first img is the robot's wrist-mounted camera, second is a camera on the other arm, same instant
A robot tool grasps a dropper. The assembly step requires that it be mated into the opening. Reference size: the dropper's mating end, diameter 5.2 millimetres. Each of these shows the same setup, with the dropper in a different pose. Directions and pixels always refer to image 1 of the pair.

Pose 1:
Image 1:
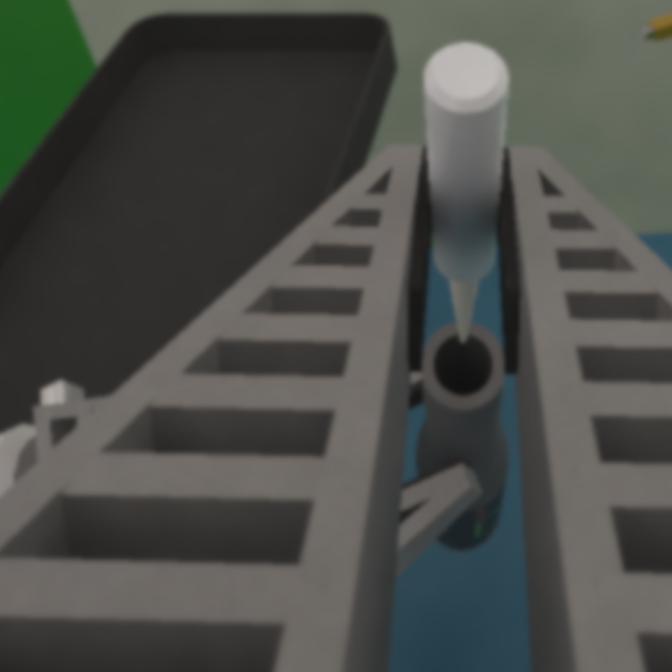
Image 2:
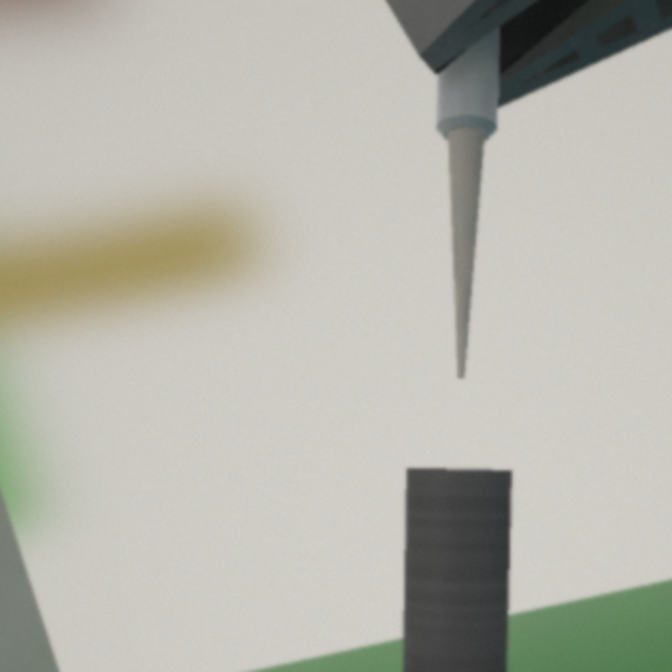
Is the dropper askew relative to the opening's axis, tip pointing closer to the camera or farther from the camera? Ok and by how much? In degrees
0 degrees

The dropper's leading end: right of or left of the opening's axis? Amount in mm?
0.0 mm

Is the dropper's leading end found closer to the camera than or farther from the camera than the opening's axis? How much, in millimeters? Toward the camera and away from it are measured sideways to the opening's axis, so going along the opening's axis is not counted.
0.0 mm

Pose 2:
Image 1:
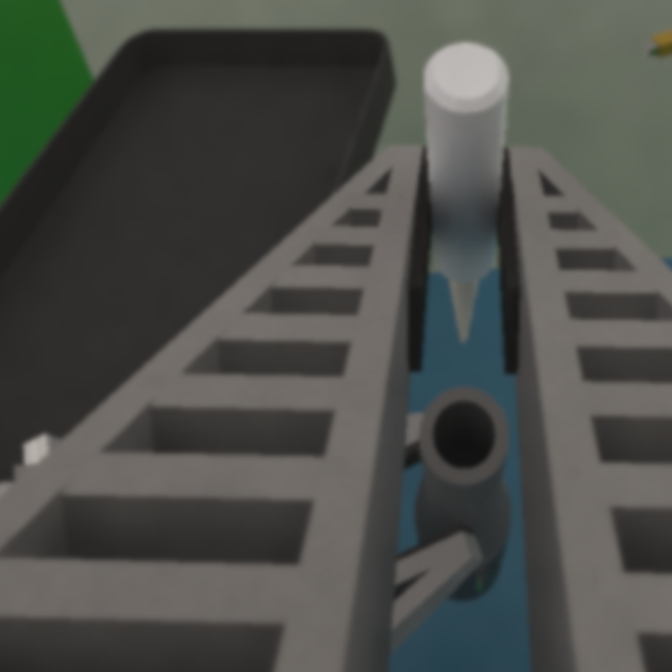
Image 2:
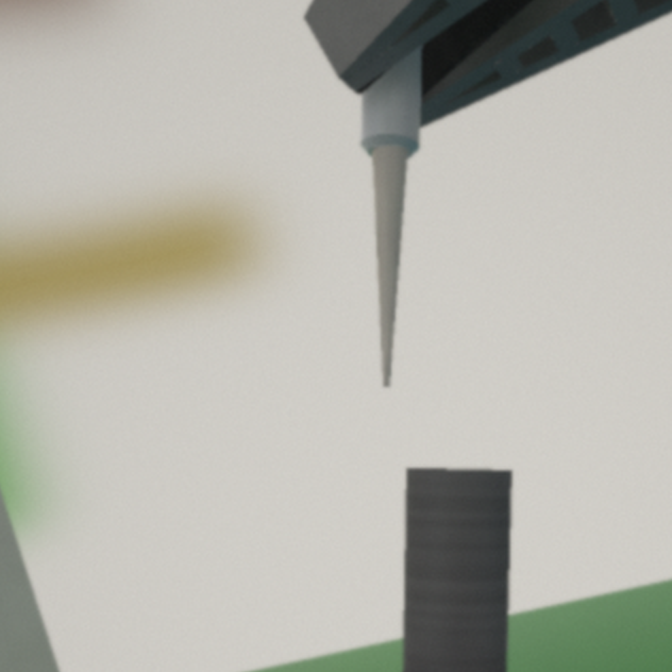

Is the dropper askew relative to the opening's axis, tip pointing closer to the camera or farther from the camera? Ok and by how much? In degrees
0 degrees

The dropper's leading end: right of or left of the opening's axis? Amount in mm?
left, 0.3 mm

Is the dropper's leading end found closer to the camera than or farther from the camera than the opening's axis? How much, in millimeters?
farther, 11.7 mm

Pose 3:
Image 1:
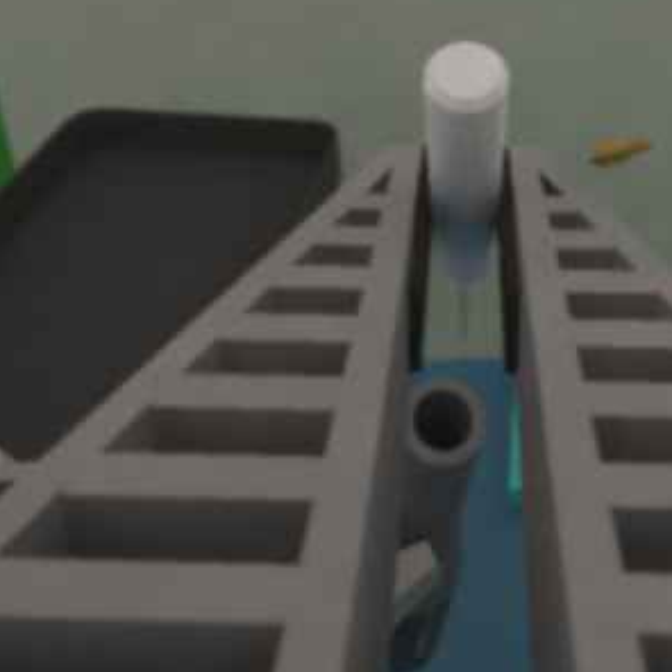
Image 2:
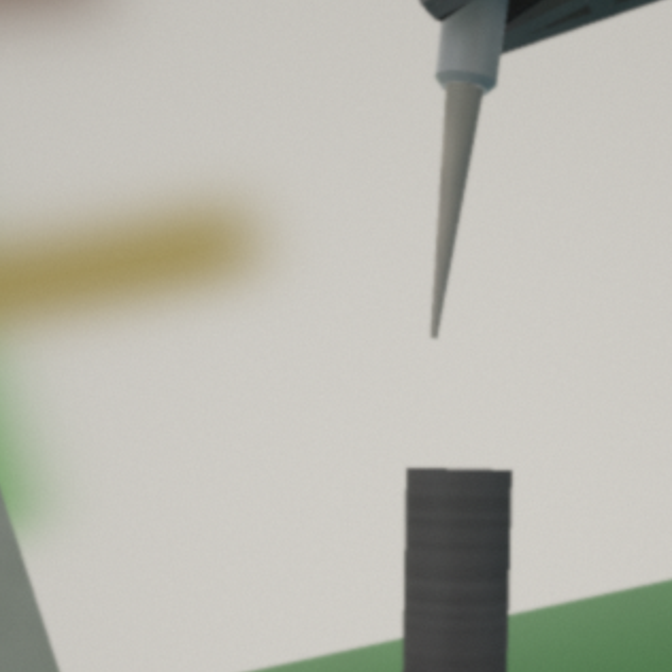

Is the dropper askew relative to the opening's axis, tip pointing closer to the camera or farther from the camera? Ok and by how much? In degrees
farther, 10 degrees

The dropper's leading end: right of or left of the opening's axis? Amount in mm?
right, 0.5 mm

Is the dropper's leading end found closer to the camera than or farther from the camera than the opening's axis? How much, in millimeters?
farther, 5.3 mm

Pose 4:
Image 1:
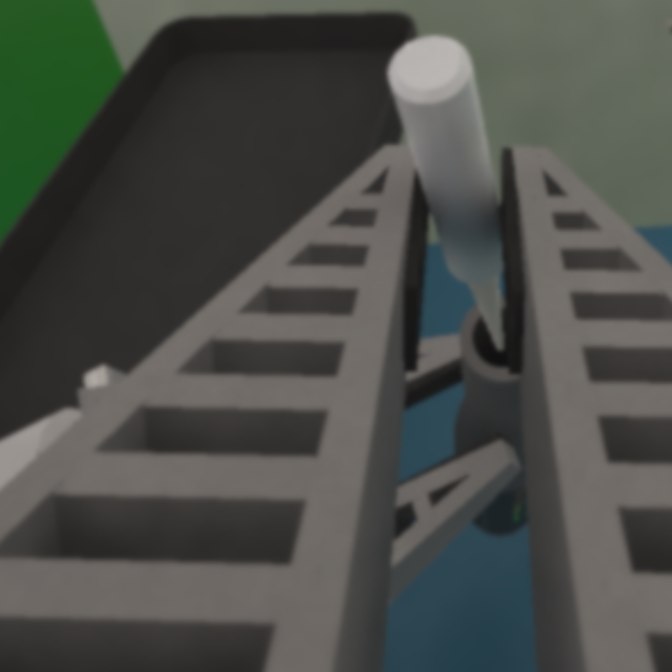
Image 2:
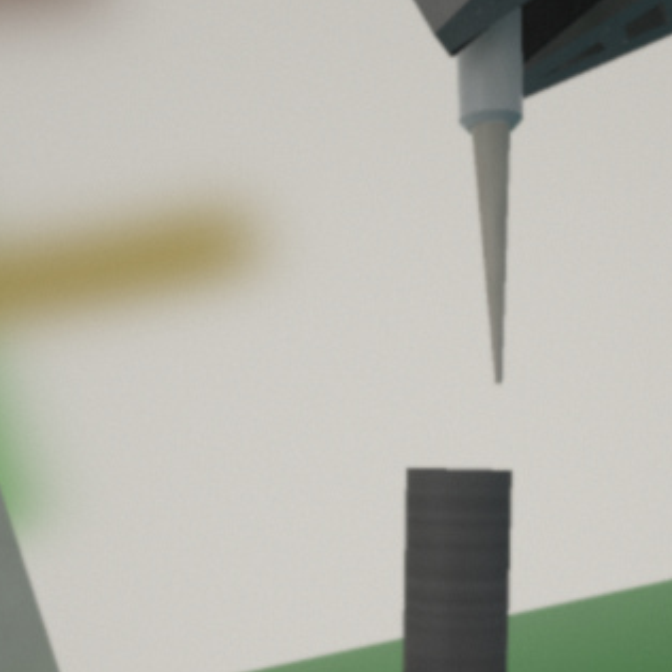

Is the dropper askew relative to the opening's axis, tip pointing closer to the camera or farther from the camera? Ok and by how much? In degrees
closer, 1 degree

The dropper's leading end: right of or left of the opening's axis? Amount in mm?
left, 0.2 mm

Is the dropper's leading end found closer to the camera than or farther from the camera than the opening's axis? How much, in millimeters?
closer, 5.8 mm

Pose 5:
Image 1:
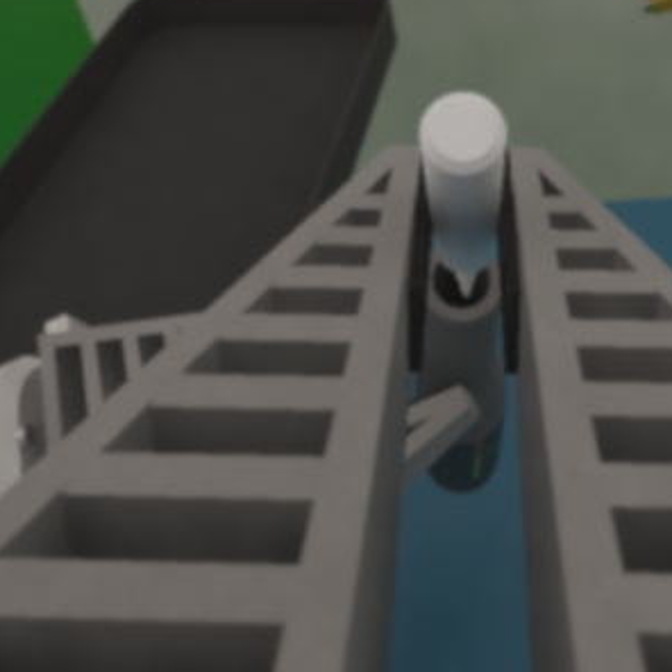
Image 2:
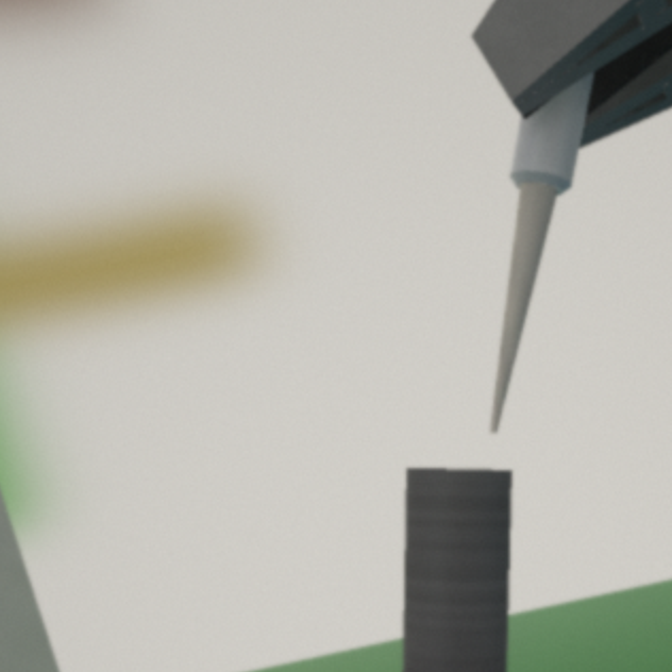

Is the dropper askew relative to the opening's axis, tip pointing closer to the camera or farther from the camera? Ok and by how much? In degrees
farther, 10 degrees

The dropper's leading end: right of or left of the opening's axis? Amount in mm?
right, 0.9 mm

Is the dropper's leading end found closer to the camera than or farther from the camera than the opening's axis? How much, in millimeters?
closer, 4.7 mm

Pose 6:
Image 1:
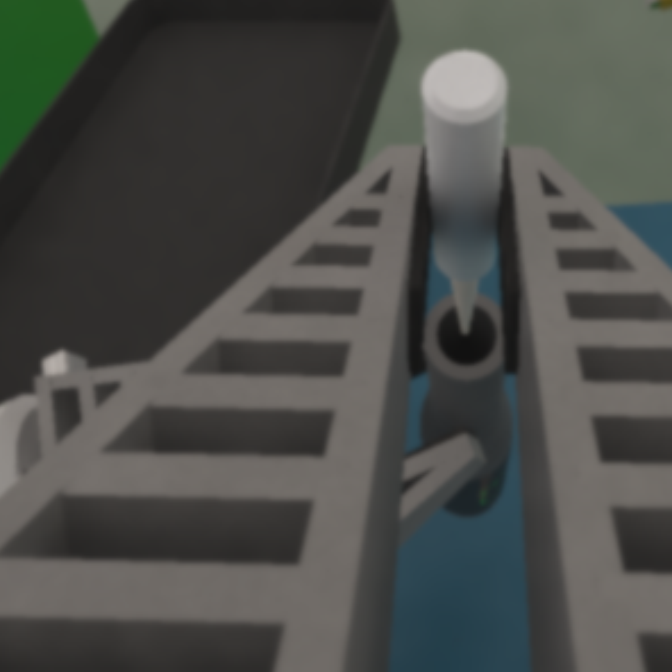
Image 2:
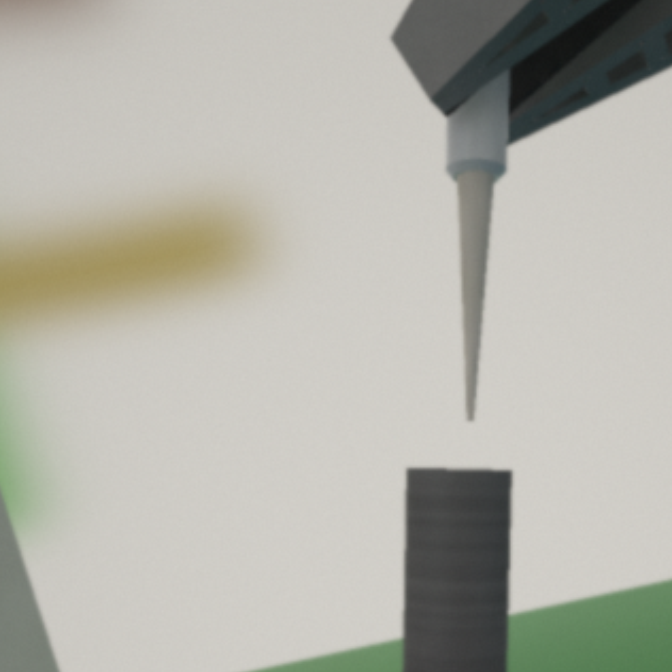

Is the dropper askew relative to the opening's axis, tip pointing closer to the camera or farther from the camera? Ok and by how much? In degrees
0 degrees

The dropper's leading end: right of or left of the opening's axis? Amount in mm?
left, 0.3 mm

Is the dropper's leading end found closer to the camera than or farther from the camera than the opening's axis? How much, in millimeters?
closer, 1.6 mm
